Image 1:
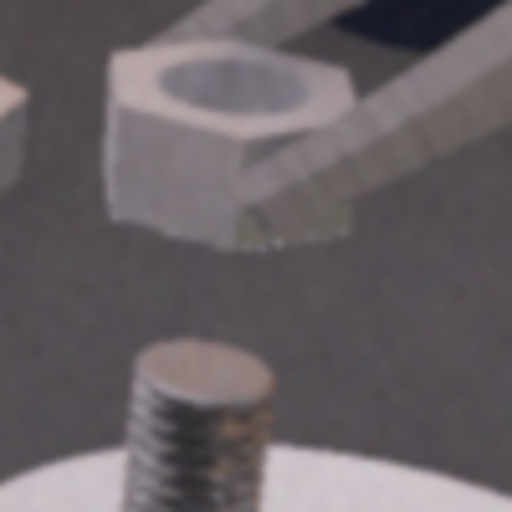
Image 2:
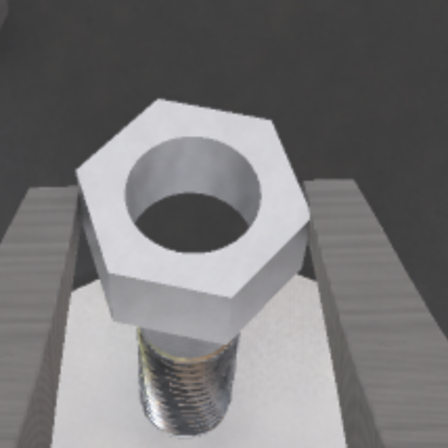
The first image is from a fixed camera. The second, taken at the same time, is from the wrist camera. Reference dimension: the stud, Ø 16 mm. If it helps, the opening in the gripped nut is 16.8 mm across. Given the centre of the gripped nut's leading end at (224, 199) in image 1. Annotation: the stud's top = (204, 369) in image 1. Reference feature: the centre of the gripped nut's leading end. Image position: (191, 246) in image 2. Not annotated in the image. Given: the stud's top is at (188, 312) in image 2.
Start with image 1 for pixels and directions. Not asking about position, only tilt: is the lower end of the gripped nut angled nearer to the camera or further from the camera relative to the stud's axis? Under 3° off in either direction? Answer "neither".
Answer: neither
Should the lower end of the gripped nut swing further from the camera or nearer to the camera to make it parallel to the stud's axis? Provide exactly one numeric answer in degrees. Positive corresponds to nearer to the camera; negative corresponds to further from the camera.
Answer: 0
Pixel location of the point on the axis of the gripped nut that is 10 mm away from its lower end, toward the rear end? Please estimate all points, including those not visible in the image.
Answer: (231, 116)
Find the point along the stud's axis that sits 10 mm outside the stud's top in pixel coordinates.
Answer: (212, 288)
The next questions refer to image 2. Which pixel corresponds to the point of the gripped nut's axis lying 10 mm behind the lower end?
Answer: (192, 208)
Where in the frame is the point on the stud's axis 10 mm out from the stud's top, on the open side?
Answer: (190, 282)
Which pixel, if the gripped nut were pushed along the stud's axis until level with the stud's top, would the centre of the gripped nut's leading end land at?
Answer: (188, 313)
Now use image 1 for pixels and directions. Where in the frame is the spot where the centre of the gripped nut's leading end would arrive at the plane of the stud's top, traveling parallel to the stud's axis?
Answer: (207, 369)
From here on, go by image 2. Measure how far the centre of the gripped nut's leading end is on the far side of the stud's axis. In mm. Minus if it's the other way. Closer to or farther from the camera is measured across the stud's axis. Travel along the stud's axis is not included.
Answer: -0.2
